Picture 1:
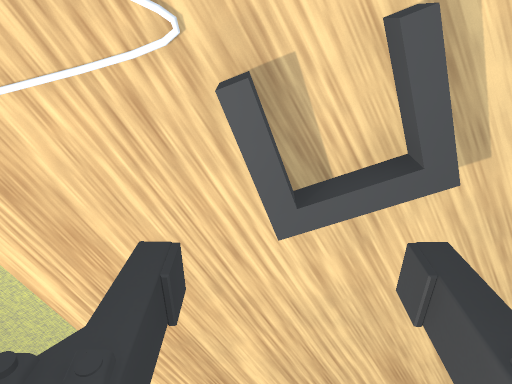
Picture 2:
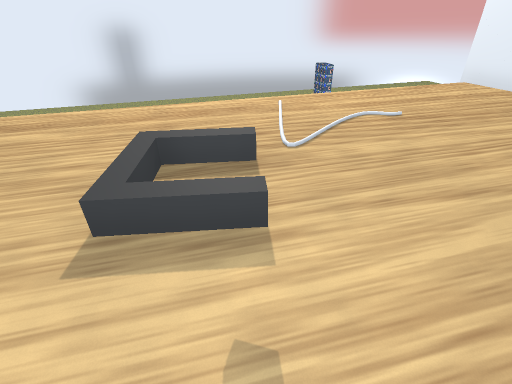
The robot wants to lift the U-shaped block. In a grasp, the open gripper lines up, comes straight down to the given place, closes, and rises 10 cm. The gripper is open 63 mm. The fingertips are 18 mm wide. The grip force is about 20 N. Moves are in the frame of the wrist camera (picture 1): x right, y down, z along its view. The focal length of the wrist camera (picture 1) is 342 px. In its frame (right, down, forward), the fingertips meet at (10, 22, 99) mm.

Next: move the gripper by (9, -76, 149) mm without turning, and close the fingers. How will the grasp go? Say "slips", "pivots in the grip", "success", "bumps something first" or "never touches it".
bumps something first

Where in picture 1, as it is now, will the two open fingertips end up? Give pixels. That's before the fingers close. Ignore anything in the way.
(238, 117) and (325, 117)

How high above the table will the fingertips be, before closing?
17 mm

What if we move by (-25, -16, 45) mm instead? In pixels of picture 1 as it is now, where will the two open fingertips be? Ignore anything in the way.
(146, 204) and (296, 204)

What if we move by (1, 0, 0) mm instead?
(186, 266) and (403, 266)

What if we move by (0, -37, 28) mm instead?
(199, 151) and (368, 151)

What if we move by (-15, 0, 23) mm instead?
(155, 252) and (330, 252)
